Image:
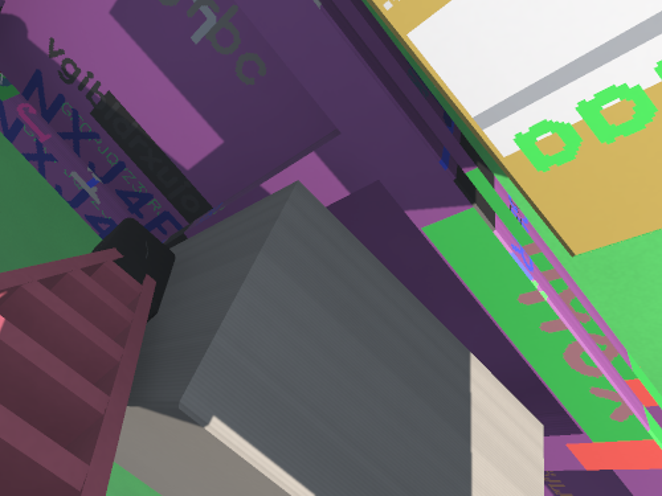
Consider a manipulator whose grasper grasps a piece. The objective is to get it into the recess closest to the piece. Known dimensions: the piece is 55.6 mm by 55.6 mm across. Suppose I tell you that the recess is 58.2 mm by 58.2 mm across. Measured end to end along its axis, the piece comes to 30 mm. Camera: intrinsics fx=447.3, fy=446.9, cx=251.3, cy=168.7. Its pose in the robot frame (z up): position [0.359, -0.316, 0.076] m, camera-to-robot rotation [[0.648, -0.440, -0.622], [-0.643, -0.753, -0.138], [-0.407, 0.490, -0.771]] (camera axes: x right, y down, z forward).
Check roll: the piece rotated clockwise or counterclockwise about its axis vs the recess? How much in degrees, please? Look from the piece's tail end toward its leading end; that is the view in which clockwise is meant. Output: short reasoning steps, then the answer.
Across its leading end, its midline runs from x=192, y=235 to x=395, y=417
Matched to the recess, that would run from x=193, y=234 to x=394, y=417
So it's rolled about 1° counterclockwise
=> 1 degree counterclockwise
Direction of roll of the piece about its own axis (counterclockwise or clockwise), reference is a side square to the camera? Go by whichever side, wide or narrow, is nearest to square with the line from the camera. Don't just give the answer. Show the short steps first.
Across its leading end, its midline runs from x=192, y=235 to x=395, y=417
Square to the camera, that would run from x=172, y=271 to x=452, y=404
So it's rolled about 34° clockwise
=> clockwise
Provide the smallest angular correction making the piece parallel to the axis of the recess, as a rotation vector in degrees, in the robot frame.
[-7, 8, 0]
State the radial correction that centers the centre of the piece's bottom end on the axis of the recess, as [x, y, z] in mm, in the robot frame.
[-0.8, -12.0, 0.0]
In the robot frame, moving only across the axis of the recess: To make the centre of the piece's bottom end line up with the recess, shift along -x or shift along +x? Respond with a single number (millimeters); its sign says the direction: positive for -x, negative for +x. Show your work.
Move right ≈ 8.9 mm, along [0.61, -0.79, 0.00]
Move to the far side ≈ 8.0 mm, along [-0.79, -0.61, 0.00]
x: 8.9 × 0.61 + 8.0 × -0.79 = -0.9 mm
=> 0.9
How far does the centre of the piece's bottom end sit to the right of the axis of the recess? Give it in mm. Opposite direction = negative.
-8.9
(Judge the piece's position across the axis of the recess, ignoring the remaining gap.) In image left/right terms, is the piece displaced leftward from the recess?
Yes
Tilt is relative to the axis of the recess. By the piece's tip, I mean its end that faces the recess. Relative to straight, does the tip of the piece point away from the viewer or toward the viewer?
toward
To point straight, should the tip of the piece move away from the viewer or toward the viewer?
away
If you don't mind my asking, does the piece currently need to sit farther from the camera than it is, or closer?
farther
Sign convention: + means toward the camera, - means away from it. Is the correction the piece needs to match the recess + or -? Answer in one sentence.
The correction is -.
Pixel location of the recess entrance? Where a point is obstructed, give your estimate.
x=347, y=347
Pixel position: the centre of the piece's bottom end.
x=301, y=332
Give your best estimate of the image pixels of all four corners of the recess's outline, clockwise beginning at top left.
x=173, y=285, x=378, y=179, x=583, y=433, x=327, y=450
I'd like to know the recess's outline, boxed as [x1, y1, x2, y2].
[173, 179, 583, 450]
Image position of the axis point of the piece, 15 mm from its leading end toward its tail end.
x=270, y=412
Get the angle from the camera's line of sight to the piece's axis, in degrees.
64
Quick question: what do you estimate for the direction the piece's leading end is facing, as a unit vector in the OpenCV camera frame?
[0.41, -0.63, 0.66]
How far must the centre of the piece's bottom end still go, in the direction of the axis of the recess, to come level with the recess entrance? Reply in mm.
7.1 mm
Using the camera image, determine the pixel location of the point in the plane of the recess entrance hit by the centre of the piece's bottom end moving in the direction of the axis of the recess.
x=313, y=305
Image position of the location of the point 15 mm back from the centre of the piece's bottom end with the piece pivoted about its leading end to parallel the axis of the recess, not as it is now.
x=271, y=405
